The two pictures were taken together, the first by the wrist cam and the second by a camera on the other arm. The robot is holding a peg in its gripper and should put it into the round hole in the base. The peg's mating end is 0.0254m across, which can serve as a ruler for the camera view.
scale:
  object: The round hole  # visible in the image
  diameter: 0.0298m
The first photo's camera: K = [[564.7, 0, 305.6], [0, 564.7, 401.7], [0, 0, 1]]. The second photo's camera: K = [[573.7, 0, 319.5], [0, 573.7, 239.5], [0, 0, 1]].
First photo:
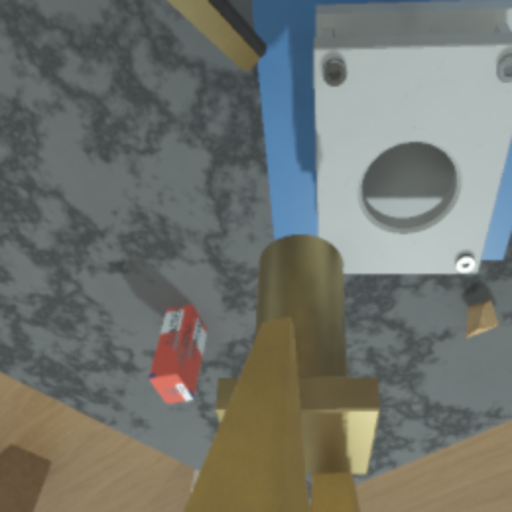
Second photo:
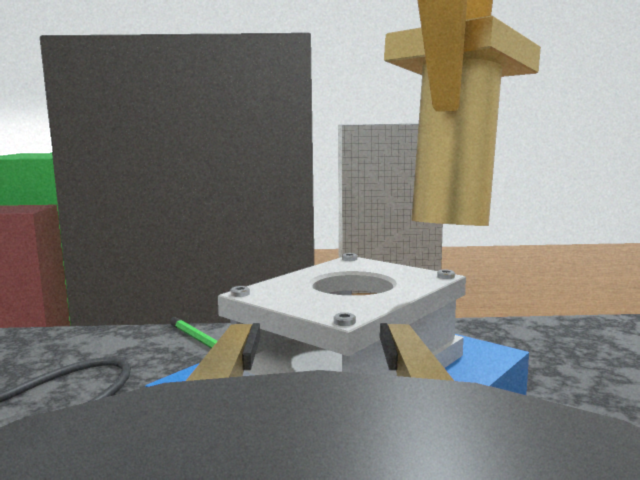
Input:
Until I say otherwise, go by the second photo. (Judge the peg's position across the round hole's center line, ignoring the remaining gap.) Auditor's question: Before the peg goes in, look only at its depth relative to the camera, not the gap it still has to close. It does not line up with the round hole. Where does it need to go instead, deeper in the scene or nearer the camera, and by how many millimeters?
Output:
Deeper in the scene, 9.6 mm

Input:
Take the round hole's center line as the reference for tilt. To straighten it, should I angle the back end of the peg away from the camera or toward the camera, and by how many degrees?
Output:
Toward the camera, 8 degrees

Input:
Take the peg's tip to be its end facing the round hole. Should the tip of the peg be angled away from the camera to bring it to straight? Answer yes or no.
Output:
yes

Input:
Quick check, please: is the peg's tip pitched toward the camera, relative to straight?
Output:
Yes

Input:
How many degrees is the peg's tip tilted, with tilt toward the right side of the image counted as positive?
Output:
-3°

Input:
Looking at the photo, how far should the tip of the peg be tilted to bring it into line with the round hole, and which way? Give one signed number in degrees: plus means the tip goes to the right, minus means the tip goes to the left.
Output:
3°

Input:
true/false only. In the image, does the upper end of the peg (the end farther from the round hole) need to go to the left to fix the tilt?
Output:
true

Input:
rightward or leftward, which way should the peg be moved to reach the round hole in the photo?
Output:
leftward

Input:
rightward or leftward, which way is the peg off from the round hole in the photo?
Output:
rightward

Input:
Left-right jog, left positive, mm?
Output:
33.4 mm
